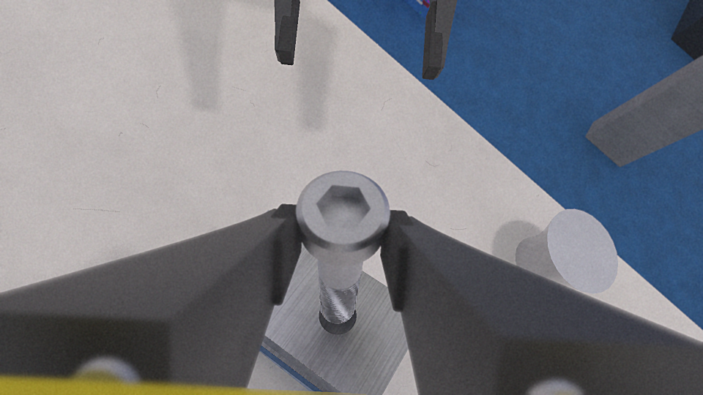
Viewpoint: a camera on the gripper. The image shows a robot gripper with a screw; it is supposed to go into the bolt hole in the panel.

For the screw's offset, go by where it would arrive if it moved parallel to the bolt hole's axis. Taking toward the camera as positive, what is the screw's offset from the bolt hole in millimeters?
-2.2 mm
